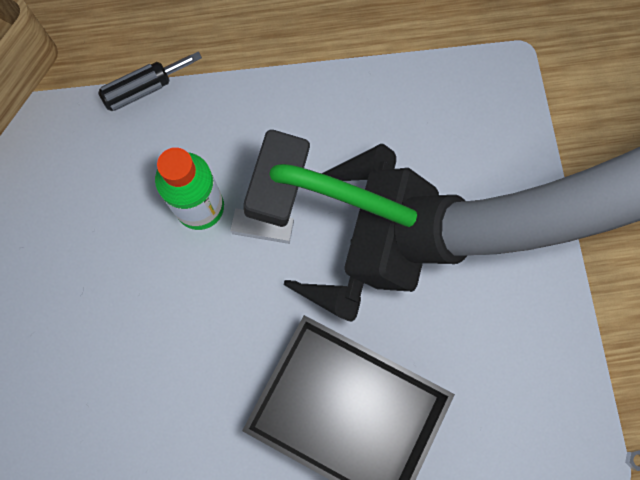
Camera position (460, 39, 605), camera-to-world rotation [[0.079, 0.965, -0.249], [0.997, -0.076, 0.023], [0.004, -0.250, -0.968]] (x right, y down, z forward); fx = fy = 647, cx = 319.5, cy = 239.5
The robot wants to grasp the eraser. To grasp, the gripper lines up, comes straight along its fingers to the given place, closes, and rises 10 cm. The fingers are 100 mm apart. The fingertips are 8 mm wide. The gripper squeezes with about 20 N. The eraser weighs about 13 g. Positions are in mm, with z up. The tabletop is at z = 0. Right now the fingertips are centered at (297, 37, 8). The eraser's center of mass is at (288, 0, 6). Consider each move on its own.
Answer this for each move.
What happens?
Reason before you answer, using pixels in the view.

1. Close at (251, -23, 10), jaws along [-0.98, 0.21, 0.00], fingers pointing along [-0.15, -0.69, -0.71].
Open fingertips: (227, 239) and (244, 142)
Their height above the table: 10 mm
Way in: clear.
The fingers overlap it by 7 mm from their tips.
They meet a corner or a slope.
That's too steep for friction to hold.
Answer: It slips out of the fingers as they lift.

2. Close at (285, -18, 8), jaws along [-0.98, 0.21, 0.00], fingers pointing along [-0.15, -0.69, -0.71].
Open fingertips: (234, 274) and (251, 174)
Their height above the table: 8 mm
Way in: clear.
The fingers overlap it by 10 mm from their tips.
Width at the pads: 22 mm
Once gripped, the pads press on it head-on.
Weight: about 13 g
Center of mass: (262, 226)
The pads can hold that.
Answer: It's held firmly, and lifts cleanly.

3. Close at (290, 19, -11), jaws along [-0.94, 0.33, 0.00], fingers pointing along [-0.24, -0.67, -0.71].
Open fingertips: (269, 279) and (296, 185)
Their height above the table: -11 mm
Way in: a finger hits the table at (283, 282).
Answer: A finger hits the table on the way in.
